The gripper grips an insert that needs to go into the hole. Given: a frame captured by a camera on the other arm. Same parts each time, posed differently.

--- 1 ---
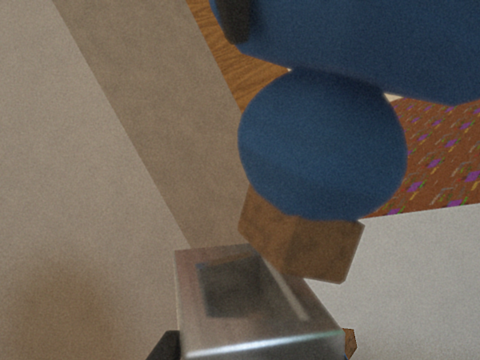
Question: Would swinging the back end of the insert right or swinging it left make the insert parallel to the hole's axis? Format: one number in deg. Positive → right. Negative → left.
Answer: -17
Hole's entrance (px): (241, 282)
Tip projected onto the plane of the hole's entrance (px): (280, 279)

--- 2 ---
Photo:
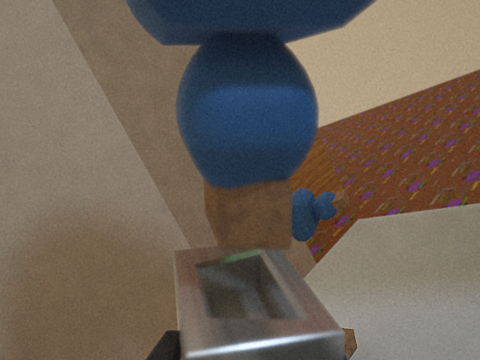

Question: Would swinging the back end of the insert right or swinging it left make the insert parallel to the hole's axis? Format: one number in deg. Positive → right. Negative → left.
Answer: 0
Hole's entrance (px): (241, 282)
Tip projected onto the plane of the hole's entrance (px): (242, 282)

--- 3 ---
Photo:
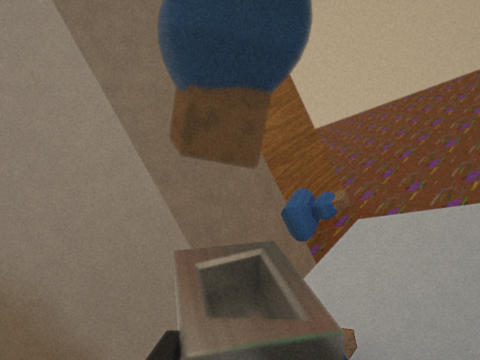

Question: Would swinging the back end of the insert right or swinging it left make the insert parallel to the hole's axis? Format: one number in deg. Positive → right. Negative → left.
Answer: -11
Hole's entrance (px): (241, 282)
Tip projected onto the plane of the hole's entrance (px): (212, 286)

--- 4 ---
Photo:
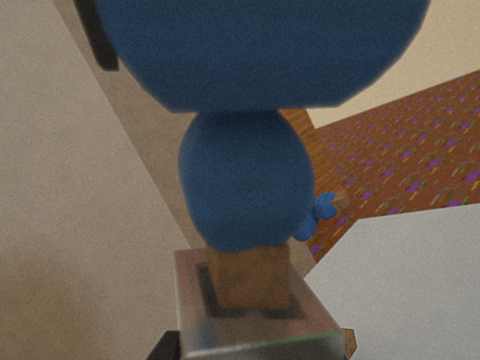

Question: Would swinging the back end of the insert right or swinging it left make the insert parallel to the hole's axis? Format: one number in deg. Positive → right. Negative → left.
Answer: 0
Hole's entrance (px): (241, 282)
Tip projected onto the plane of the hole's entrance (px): (241, 282)

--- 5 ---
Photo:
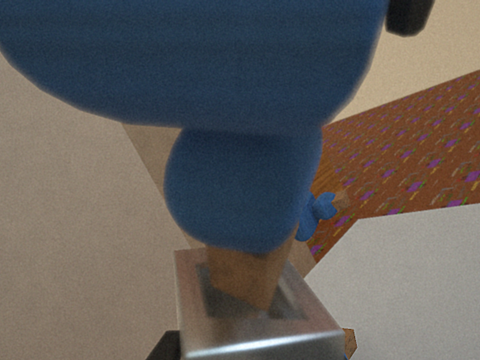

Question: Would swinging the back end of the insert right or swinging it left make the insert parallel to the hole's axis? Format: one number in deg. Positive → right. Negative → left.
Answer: 2
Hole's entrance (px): (241, 282)
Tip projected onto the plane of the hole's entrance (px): (256, 280)
